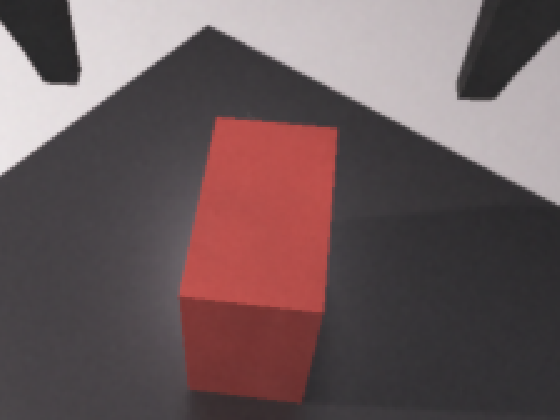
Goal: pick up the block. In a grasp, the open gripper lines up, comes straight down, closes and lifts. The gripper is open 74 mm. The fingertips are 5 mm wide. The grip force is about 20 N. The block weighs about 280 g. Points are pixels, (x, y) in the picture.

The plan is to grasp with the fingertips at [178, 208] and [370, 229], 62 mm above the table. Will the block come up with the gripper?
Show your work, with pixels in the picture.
Way in: clear.
The fingers overlap it by 9 mm from their tips.
Width at the pads: 48 mm
Once gripped, the pads press on it head-on.
Weight: about 280 g
Center of mass: [260, 264], 2 mm horizontally from the middle of where it's gripped
The pads can hold that.
Answer: Yes.
